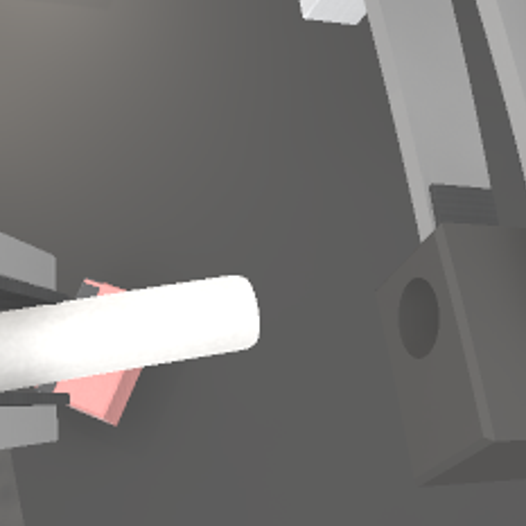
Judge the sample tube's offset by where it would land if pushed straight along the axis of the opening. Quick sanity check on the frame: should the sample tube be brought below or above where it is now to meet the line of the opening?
Below

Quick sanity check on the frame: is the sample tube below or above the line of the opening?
Above

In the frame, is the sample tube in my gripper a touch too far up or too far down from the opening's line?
up

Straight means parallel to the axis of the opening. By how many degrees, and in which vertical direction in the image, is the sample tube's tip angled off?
8° up

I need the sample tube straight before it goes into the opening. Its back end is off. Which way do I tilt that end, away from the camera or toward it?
Toward the camera.

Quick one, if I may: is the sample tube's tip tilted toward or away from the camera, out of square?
Toward

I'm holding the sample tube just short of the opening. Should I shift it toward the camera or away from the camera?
I should shift it away from the camera.

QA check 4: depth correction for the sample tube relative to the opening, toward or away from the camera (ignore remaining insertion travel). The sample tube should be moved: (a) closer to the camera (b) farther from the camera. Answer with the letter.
b
